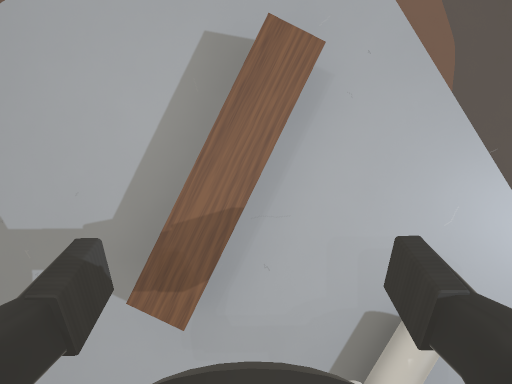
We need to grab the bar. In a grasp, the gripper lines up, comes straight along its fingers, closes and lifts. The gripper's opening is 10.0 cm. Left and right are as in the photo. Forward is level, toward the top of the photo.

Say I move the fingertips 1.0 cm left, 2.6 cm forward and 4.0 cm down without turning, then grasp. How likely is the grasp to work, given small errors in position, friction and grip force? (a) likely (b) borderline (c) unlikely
c

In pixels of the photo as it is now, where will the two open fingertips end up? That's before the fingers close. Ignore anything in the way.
(125, 190) and (331, 189)
